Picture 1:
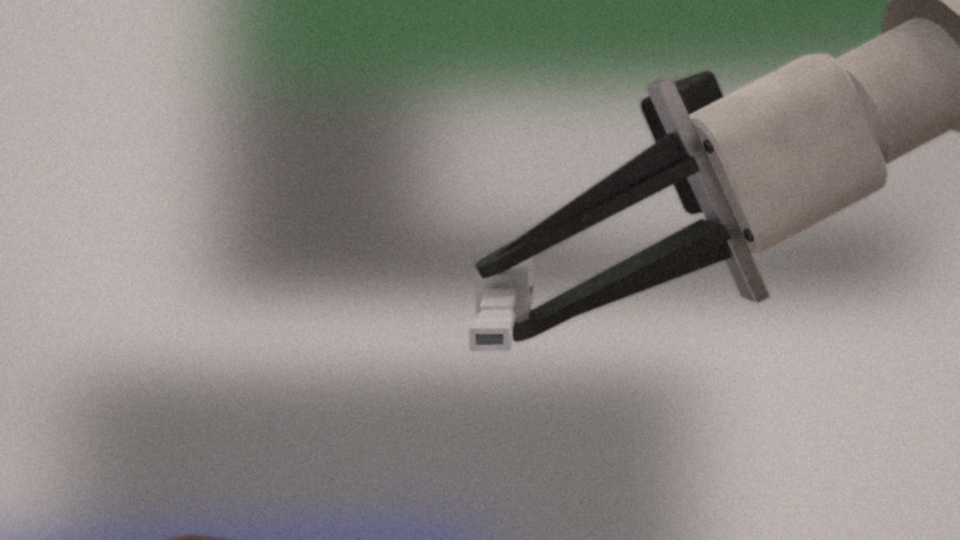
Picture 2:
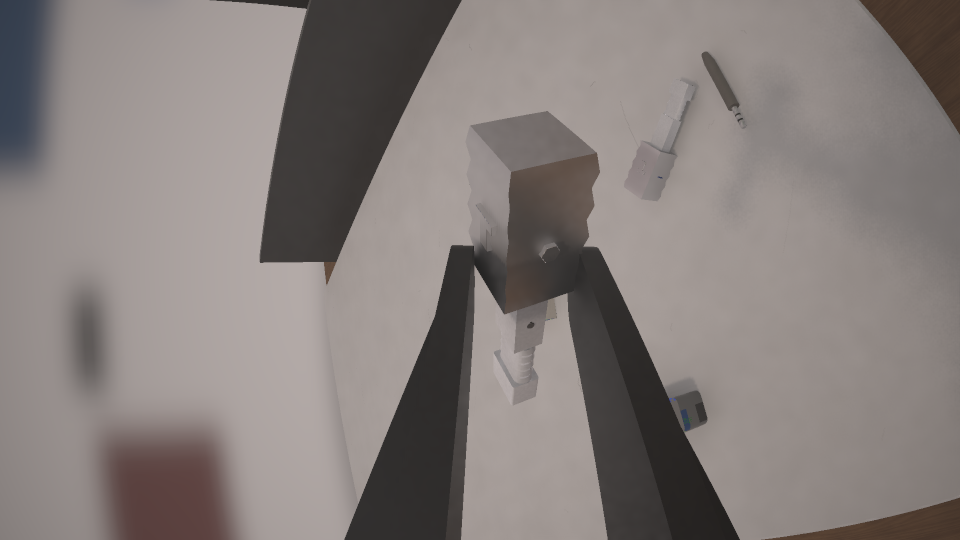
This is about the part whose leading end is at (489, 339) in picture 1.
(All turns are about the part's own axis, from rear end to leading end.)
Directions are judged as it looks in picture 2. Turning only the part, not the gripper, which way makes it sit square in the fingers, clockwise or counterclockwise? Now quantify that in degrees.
clockwise, 24°
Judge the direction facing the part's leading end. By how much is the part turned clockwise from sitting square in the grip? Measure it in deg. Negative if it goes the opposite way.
24
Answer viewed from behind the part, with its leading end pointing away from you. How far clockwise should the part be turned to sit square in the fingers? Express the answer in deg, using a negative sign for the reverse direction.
24
